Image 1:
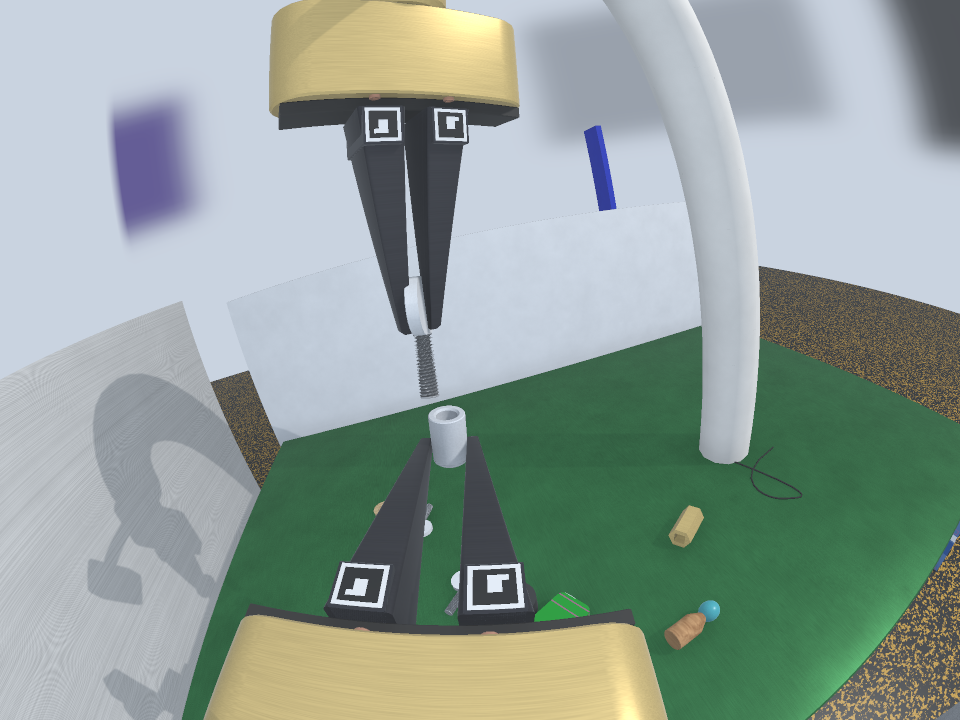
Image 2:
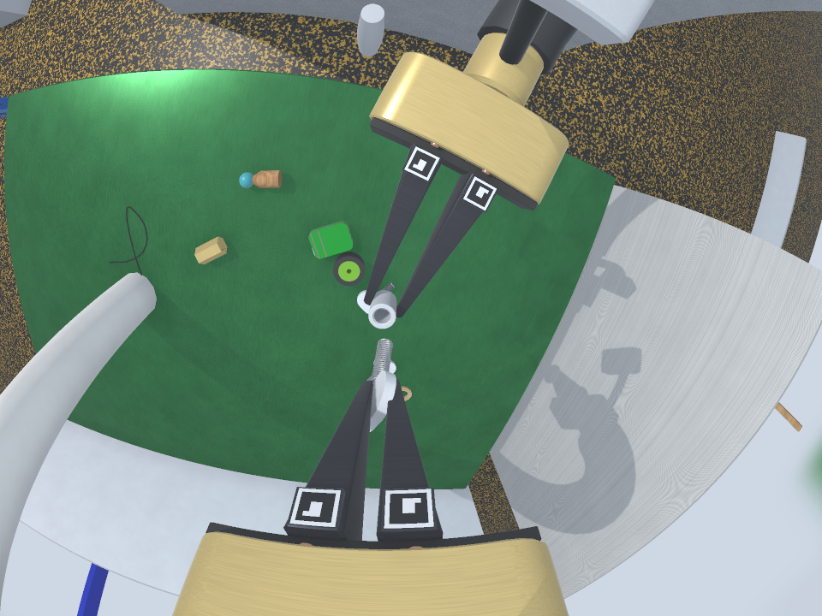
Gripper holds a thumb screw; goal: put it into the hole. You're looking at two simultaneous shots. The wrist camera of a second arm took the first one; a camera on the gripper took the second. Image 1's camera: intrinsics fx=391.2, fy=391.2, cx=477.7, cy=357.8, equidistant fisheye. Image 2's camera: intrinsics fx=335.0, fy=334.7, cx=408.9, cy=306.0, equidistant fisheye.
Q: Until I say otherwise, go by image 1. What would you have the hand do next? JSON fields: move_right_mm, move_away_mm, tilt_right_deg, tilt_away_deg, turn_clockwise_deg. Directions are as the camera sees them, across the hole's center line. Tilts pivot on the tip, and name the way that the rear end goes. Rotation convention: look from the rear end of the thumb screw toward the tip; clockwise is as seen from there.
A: {"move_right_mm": 7.1, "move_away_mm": -16.8, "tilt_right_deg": 1, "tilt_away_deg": -18, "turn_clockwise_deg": 0}
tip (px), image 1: (429, 397)
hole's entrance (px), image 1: (446, 413)
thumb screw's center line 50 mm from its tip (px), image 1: (418, 297)
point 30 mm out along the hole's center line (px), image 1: (440, 353)
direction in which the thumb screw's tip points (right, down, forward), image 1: [0.11, 0.99, 0.05]
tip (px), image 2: (385, 343)
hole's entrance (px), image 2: (382, 316)
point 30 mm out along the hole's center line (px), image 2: (378, 340)
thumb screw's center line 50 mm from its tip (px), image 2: (374, 408)
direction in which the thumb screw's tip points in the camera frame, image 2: [0.07, -0.64, 0.76]
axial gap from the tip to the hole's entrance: 2 mm
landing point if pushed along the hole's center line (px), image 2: (385, 342)
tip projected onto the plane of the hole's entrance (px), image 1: (430, 399)
